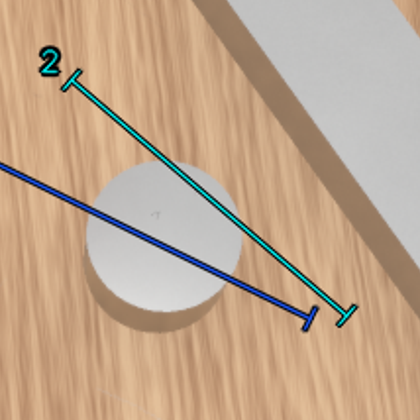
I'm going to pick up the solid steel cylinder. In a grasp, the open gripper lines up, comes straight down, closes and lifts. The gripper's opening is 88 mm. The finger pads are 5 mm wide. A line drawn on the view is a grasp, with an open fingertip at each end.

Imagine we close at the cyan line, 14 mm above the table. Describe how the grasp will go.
It slips out as the fingers close.
